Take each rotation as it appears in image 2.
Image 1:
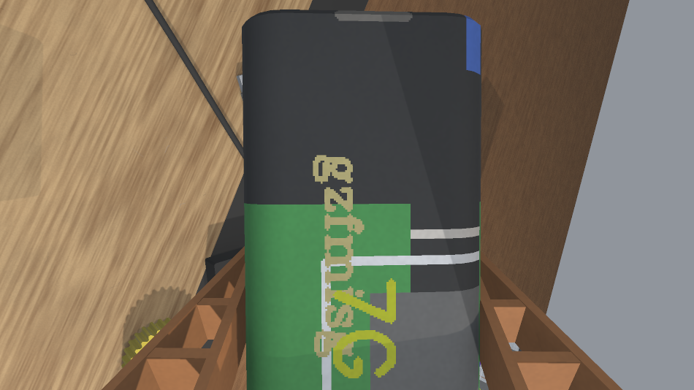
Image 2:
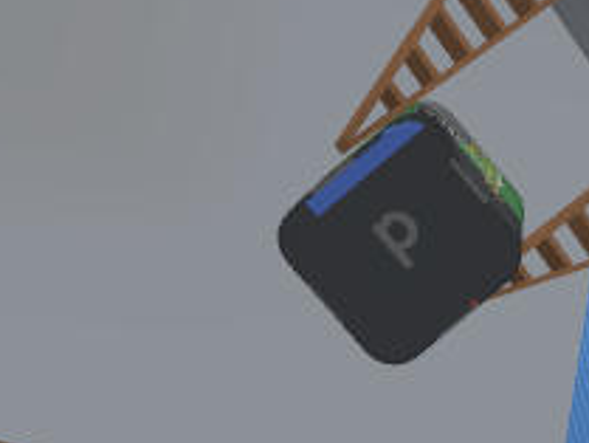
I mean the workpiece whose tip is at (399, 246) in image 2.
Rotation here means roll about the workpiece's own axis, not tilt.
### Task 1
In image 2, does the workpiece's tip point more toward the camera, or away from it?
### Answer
toward
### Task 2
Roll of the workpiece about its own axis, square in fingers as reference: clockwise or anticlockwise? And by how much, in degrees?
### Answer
anticlockwise, 5.0°
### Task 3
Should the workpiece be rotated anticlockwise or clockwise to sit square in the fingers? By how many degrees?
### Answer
clockwise, 5.0°
